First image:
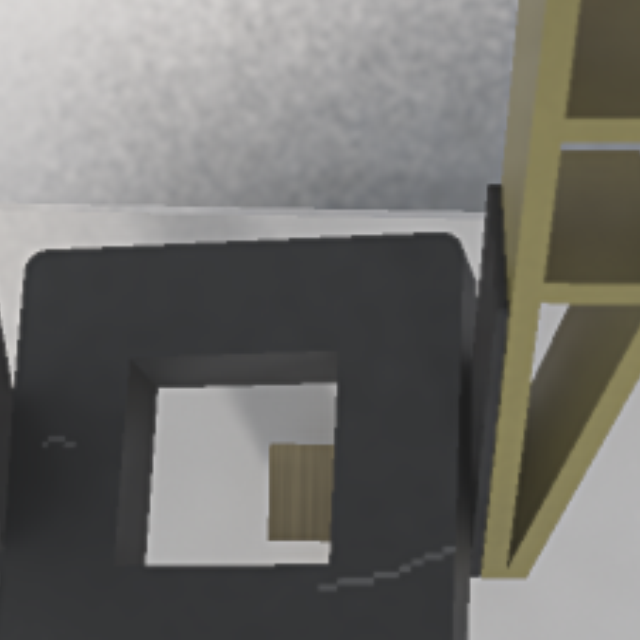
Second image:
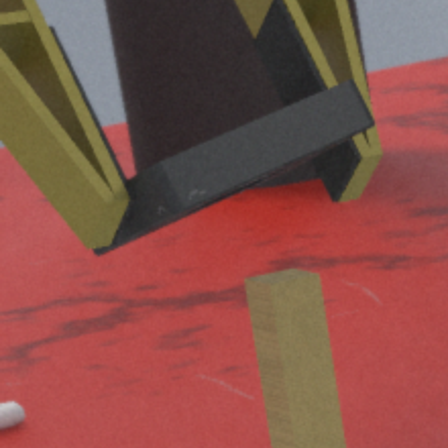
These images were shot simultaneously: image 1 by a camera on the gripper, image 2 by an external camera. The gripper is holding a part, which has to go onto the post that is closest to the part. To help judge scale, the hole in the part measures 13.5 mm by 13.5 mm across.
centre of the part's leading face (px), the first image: (251, 485)
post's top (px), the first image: (317, 492)
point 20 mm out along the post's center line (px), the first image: (311, 497)
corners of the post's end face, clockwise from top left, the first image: (269, 443), (366, 445), (365, 542), (267, 540)
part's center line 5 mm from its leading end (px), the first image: (231, 463)
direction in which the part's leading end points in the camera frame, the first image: [0.21, 0.28, 0.94]
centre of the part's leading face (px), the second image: (235, 191)
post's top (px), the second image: (281, 276)
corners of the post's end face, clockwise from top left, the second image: (244, 278), (293, 268), (319, 274), (269, 284)
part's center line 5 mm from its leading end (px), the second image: (215, 154)
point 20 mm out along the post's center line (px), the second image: (255, 114)
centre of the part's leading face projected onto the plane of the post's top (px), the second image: (249, 282)
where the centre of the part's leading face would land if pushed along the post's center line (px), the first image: (259, 483)

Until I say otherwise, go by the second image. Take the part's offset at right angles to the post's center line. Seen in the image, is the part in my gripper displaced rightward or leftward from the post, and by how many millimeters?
Leftward, 3.9 mm

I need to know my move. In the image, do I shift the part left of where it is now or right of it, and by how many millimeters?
Right of it, 3.9 mm

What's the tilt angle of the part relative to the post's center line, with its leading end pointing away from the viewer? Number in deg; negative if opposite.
-10

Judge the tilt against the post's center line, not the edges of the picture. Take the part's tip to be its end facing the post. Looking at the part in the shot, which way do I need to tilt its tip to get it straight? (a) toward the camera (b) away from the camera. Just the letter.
b

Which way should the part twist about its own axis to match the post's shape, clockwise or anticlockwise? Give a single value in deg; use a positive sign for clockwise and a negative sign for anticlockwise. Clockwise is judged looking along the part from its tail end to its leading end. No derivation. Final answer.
1

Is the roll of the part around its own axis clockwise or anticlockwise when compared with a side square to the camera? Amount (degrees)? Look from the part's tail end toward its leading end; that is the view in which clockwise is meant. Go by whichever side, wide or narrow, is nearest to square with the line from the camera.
anticlockwise, 25°

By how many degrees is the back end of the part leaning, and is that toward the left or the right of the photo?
18°, toward the left.

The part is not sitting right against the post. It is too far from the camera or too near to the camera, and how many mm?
Too near to the camera, by 1.2 mm.

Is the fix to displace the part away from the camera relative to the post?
Yes

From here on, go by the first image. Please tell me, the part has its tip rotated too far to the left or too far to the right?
Too far to the right.

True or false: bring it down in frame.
True

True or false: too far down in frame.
False

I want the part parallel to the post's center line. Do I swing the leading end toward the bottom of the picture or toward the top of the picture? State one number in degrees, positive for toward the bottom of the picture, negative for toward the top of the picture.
-16
